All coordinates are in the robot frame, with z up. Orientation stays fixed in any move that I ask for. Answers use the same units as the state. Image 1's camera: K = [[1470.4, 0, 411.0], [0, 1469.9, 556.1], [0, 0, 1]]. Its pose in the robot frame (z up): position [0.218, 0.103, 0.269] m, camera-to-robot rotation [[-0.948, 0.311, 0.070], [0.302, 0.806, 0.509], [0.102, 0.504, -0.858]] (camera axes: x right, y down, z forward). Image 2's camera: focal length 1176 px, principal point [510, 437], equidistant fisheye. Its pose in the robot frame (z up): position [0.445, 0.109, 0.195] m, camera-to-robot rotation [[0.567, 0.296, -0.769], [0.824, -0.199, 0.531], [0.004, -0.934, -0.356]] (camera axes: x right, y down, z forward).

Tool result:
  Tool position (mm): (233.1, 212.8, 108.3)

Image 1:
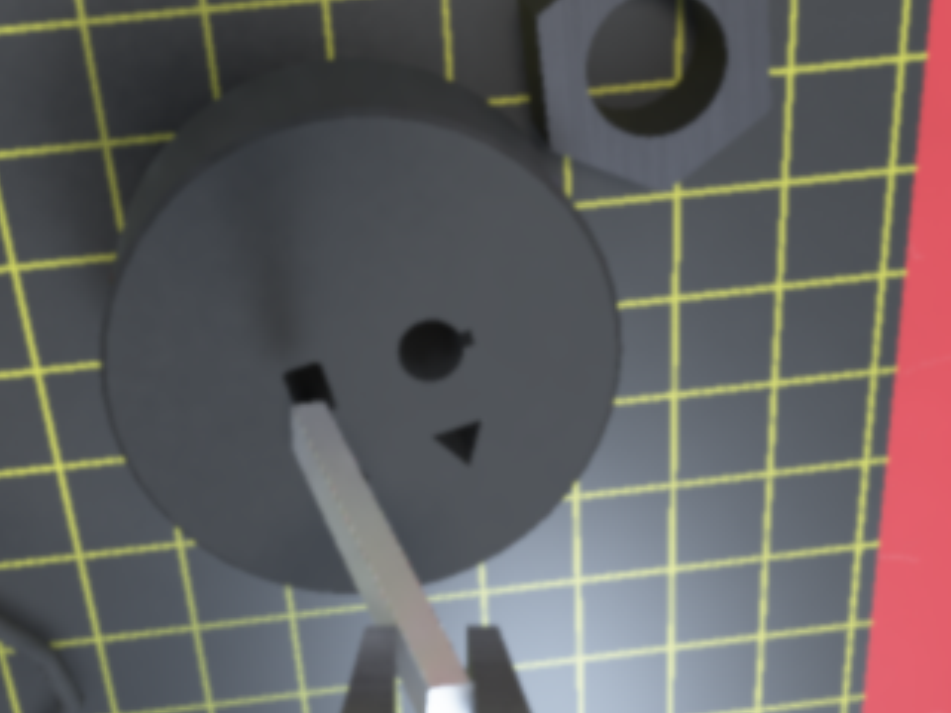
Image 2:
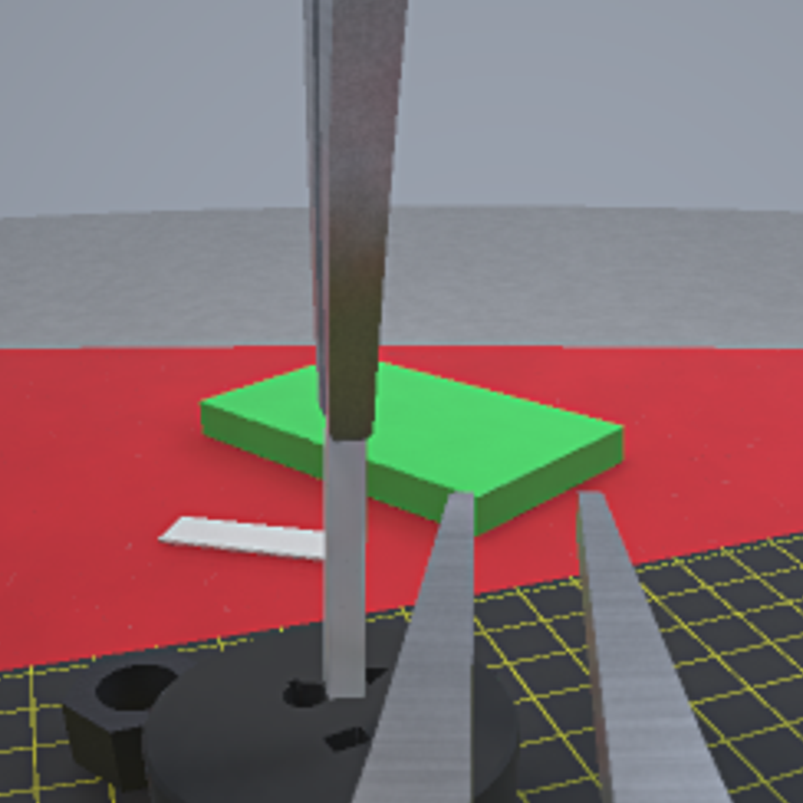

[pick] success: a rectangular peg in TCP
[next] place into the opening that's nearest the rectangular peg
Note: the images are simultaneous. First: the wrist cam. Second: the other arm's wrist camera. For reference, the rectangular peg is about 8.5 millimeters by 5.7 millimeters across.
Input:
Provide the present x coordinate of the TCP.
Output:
233.1 mm
